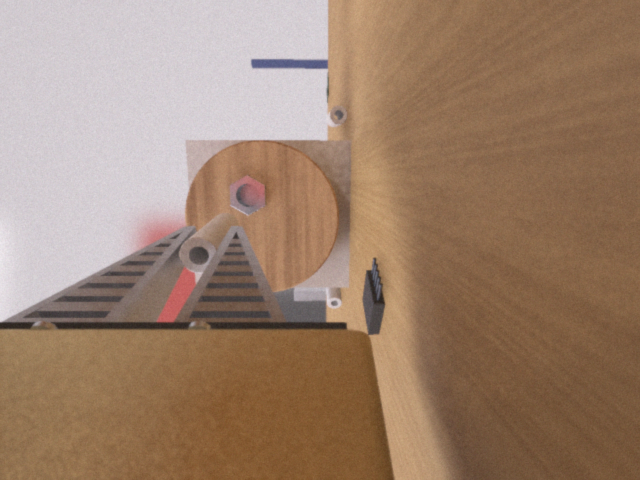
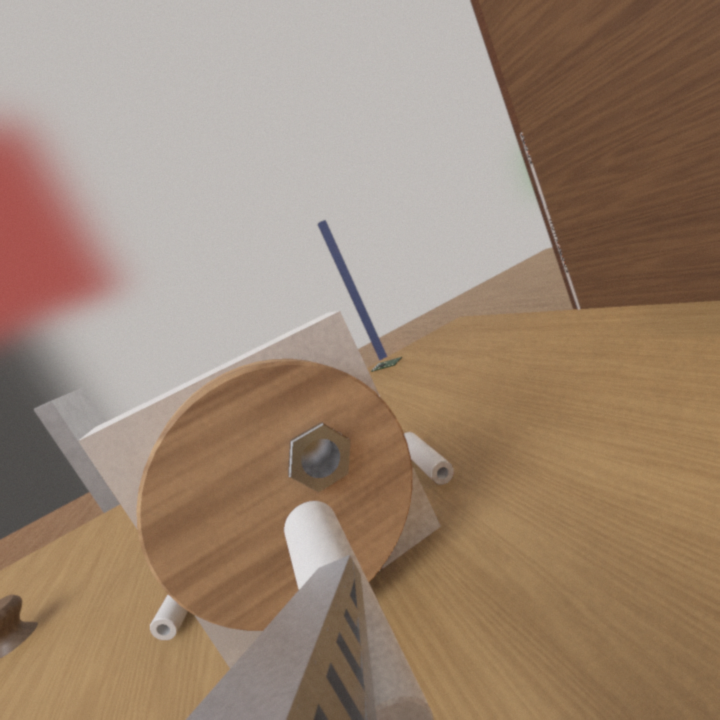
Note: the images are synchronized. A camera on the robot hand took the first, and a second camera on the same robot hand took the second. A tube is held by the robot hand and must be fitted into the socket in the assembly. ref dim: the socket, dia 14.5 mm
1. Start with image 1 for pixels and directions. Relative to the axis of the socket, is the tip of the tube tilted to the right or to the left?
Left
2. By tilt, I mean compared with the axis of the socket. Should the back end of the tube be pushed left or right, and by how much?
Left, 5°
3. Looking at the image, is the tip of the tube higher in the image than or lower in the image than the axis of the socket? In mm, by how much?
Lower, 13 mm
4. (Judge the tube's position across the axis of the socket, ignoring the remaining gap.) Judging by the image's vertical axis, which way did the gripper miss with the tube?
Down
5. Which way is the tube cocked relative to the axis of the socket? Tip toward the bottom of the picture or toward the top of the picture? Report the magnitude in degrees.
Up, 4 degrees
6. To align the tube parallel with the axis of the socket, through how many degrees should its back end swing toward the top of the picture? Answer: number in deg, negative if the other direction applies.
4
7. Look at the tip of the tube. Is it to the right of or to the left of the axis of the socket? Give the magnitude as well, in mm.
Left, 3 mm
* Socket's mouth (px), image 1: [247, 195]
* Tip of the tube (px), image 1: [226, 225]
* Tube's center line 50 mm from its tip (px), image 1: [200, 253]
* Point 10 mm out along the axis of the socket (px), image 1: [244, 196]
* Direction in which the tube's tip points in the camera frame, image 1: [-0.11, -0.24, 0.96]
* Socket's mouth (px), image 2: [320, 458]
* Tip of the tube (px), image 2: [310, 525]
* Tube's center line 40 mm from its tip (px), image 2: [360, 660]
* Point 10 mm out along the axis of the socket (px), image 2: [328, 467]
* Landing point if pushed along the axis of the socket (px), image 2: [284, 471]
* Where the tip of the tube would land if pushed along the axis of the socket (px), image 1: [243, 216]
